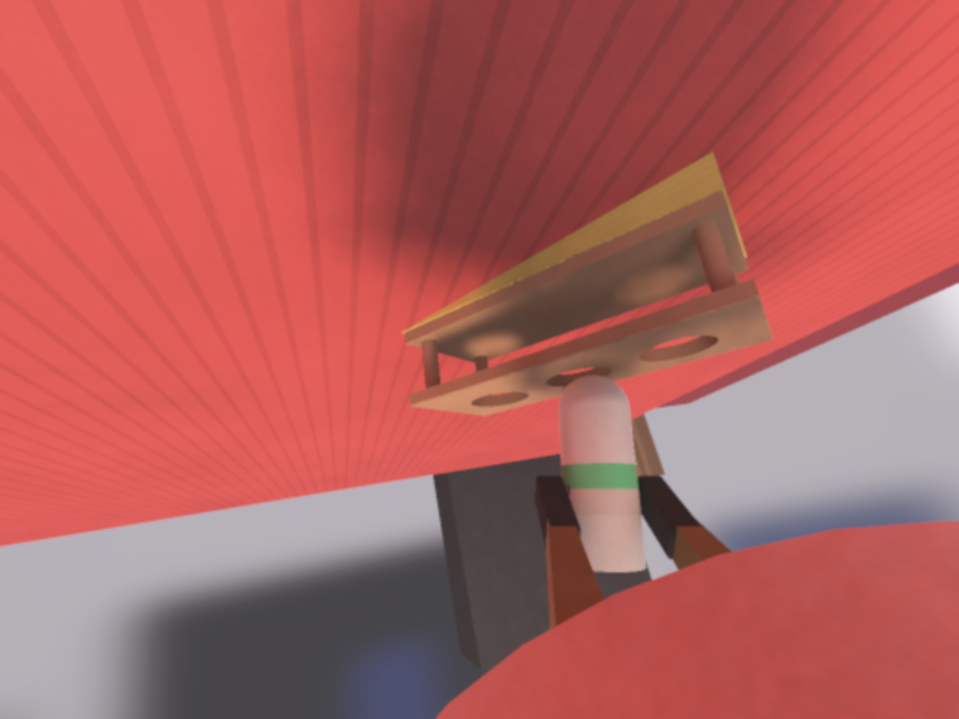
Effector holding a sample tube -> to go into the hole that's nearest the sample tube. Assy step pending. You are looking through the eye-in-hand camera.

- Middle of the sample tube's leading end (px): (590, 376)
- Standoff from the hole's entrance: 2.4 mm
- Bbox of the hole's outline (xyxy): [546, 367, 611, 386]
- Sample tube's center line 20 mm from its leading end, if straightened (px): (606, 451)

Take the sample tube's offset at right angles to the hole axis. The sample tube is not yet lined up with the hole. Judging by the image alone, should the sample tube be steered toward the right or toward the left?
Toward the left

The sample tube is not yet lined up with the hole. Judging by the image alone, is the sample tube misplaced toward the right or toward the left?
Toward the right

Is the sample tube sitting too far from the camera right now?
No

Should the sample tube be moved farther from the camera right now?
Yes
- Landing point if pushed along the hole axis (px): (589, 368)

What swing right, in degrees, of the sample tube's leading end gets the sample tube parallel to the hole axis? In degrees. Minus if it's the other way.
-7.1

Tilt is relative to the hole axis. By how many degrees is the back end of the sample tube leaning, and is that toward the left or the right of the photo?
7.1°, toward the left.
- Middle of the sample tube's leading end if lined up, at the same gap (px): (579, 385)
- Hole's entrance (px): (578, 377)
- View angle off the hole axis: 76.5°
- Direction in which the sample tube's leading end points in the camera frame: [0.00, -0.96, 0.29]
